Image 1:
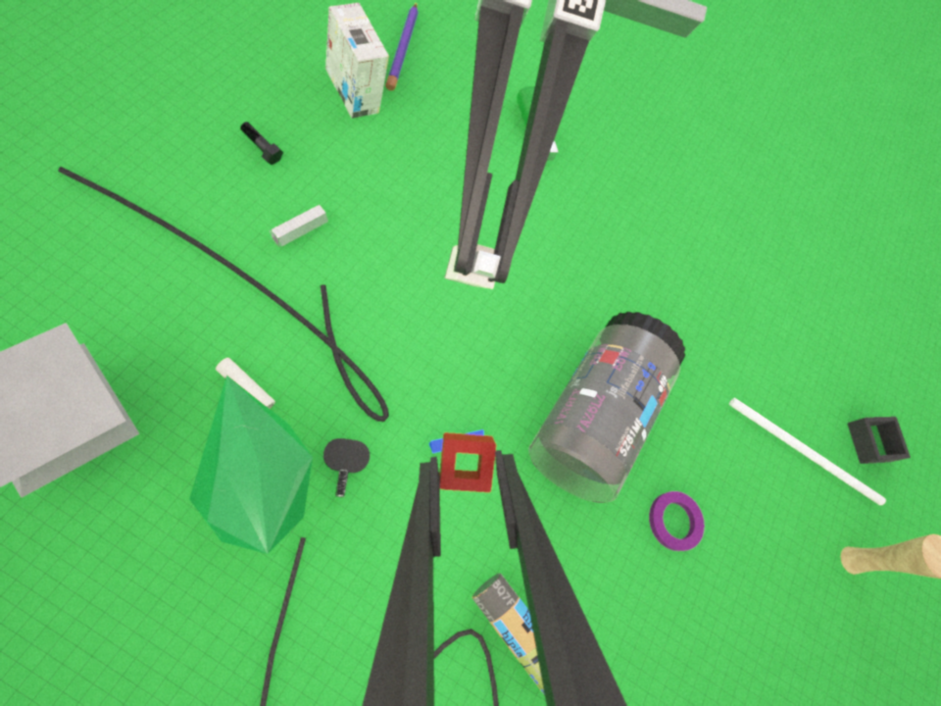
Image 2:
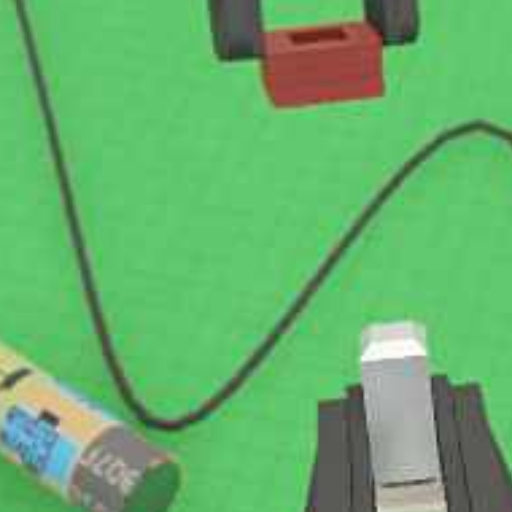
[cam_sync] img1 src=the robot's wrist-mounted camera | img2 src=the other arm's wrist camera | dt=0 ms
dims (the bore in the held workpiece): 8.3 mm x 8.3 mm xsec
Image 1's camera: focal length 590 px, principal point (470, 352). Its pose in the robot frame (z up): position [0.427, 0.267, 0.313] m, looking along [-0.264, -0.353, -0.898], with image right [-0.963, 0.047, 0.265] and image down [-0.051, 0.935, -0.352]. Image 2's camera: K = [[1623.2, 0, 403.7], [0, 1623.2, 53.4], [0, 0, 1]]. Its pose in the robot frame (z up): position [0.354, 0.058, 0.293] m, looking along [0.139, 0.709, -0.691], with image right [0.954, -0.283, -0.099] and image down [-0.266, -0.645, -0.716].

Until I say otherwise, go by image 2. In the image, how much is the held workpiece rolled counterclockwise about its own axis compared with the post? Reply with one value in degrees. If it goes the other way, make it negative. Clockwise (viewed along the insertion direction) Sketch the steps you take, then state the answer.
Across its leading end, its midline runs from (266, 96) to (377, 83)
Matched to the post, that would run from (266, 94) to (377, 86)
So it's rolled about 9° counterclockwise
Final answer: +9
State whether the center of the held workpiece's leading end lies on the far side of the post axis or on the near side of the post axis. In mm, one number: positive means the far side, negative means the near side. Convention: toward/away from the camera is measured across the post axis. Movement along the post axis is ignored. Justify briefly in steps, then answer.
Leading end at (321, 90), post at (391, 332)
Gap along the axis ≈ 11.3 mm
Pushed straight on, it lands at (330, 162)
Its miss has a component of 172.2 px to the far side
Scale that way ≈ 2.67 px/mm
Offset = 172.2 / 2.67 = 64.5 mm
Final answer: +64.5
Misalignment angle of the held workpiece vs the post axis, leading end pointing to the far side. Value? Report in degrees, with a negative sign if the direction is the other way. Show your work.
If it were straight, the held workpiece would be seen about 75° from end-on
It's seen about 76° from end-on
Its back end leans 76 - 75 = 1° to the far side, so its leading end points to the near side
Final answer: -1
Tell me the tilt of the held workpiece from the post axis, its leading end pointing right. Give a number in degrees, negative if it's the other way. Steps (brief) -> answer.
Leading end at (321, 90)
10 mm back along its center line: (316, 25)
If it were straight, that would be at (314, 25)
The difference has a component of 2.0 px right
At about 6.77 px/mm, that's 2.0 / 6.77 = 0.3 mm
Its back end leans asin(0.3 / 10) = 2° that way, so its leading end points left
Final answer: -2
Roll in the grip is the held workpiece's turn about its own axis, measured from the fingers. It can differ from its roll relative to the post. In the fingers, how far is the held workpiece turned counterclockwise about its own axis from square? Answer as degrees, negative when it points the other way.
-11
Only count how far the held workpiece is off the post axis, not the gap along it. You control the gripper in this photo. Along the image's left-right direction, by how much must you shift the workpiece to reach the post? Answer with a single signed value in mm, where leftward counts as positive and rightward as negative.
-5.4 mm
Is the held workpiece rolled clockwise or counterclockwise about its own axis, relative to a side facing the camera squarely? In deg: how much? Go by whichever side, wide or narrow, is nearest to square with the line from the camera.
7 degrees counterclockwise
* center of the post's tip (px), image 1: (487, 264)
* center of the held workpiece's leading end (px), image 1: (465, 458)
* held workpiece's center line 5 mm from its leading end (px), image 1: (467, 463)
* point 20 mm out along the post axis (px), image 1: (498, 263)
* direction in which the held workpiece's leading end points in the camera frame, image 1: [-0.10, -0.14, 0.99]
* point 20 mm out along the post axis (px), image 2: (373, 164)
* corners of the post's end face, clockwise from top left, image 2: (370, 325), (412, 321), (413, 338), (370, 343)
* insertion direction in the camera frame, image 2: [0.10, 0.96, 0.25]
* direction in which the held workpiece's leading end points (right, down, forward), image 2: [0.07, 0.97, 0.23]
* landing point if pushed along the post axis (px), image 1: (461, 448)
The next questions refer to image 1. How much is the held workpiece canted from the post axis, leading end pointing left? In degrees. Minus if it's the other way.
-2
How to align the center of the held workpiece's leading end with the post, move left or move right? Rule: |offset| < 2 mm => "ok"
right
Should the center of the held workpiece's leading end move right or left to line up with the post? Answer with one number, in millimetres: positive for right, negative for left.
+9.0
